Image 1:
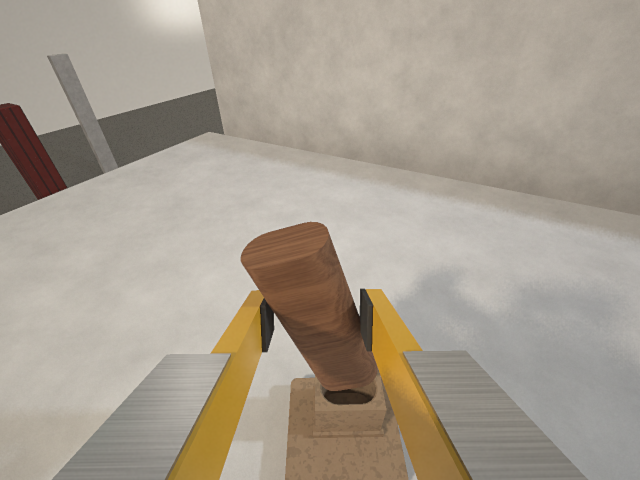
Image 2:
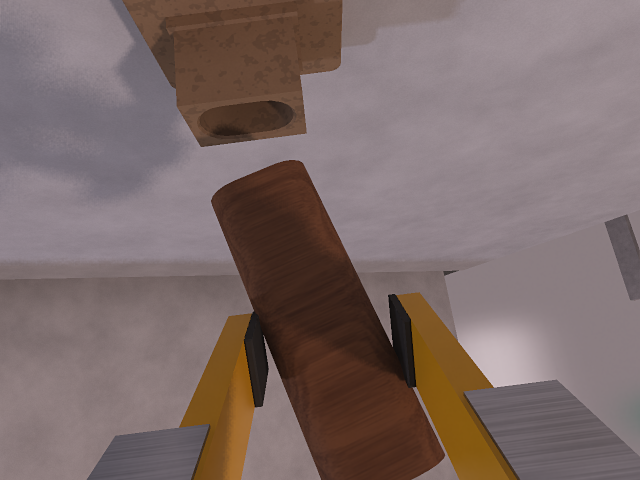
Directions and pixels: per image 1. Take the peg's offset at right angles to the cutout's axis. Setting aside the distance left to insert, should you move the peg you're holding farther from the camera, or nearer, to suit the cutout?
Farther
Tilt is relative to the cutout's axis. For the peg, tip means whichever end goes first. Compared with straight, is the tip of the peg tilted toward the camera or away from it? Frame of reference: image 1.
The tip is tilted 5° away from the camera.
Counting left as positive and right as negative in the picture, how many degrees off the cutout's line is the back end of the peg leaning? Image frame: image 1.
16°
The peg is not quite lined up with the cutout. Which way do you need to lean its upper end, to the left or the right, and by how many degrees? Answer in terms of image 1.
To the right, 16°
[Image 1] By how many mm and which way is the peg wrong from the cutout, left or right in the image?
1.6 mm left
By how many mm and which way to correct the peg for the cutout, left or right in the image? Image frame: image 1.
1.6 mm right
